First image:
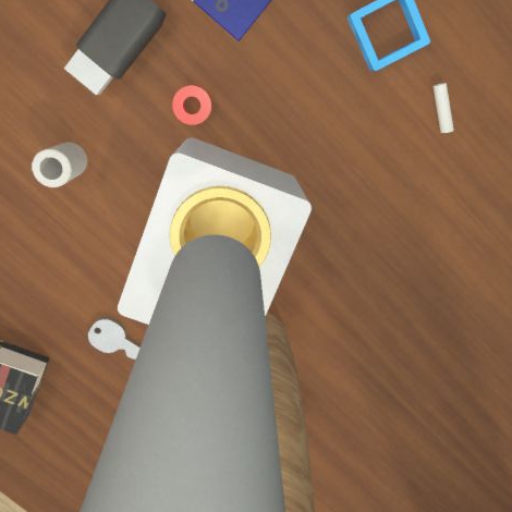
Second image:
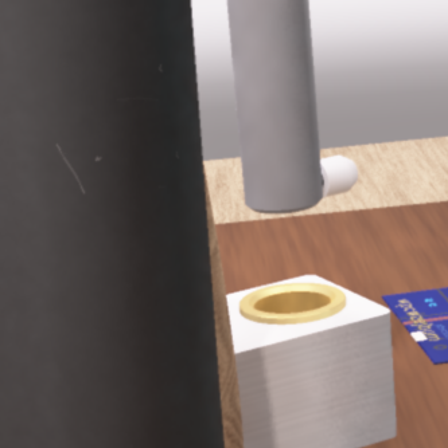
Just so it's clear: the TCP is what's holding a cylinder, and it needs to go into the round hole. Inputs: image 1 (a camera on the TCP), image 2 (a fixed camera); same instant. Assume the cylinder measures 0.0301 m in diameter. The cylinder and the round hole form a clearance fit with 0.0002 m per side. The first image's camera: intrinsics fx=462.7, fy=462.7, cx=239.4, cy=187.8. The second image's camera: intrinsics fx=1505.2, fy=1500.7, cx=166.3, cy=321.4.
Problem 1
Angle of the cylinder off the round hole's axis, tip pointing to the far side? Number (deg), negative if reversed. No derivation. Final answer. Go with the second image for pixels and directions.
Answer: +0.1

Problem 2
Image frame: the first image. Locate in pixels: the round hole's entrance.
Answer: (220, 237)

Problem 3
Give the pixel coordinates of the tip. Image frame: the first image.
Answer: (215, 275)

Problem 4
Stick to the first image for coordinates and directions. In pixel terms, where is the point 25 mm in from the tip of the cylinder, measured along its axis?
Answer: (210, 312)

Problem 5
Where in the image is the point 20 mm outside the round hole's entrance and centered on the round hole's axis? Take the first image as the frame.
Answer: (218, 255)

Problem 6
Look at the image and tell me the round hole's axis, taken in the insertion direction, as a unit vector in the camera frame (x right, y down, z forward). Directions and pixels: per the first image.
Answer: [0.00, -0.23, 0.97]

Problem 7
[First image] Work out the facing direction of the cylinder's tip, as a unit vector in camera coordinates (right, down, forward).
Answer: [0.00, -0.23, 0.97]

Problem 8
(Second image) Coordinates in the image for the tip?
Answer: (284, 204)

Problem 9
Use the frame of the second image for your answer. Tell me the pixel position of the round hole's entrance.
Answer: (291, 299)

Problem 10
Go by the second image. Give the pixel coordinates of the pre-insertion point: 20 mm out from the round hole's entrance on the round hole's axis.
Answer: (288, 250)

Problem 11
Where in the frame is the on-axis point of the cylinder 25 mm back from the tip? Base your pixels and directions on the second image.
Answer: (279, 141)

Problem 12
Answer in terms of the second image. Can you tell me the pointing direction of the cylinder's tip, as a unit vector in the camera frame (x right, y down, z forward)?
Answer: [0.10, 0.94, 0.33]

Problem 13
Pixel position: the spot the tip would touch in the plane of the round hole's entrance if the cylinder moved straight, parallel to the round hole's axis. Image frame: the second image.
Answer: (291, 298)

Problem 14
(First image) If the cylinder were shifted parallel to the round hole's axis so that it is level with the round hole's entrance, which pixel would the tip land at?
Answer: (220, 237)
